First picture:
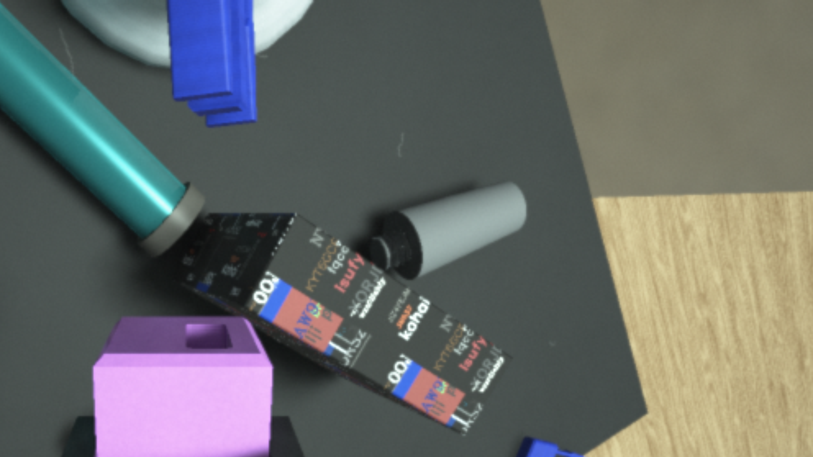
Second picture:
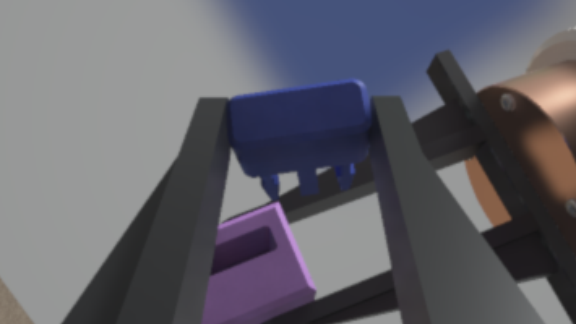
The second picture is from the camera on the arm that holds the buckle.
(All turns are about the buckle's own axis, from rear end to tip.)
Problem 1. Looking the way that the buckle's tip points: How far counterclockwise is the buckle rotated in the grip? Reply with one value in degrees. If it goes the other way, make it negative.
7

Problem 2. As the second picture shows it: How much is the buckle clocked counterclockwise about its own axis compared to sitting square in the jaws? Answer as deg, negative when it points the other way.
7

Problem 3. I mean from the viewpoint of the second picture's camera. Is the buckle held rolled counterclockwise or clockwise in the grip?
Counterclockwise
